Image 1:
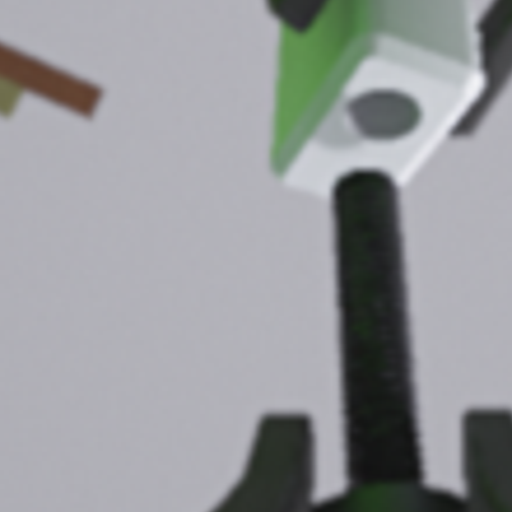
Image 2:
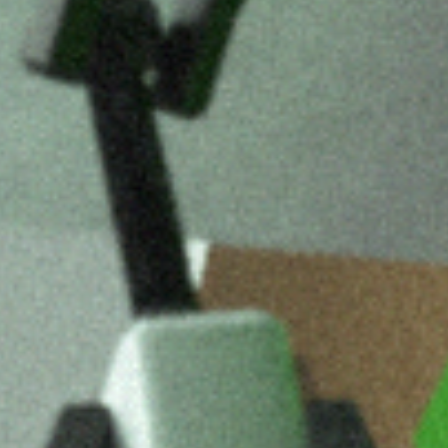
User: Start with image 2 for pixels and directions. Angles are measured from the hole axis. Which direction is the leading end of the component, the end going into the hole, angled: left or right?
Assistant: right

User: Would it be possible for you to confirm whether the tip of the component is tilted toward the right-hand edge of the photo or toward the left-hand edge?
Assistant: It is tilted toward the right-hand edge.

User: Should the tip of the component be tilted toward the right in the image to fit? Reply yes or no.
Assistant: no

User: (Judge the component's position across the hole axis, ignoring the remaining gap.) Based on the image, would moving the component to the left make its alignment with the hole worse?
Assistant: Yes

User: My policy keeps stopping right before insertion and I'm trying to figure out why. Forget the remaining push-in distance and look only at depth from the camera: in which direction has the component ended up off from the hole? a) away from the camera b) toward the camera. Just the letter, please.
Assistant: a
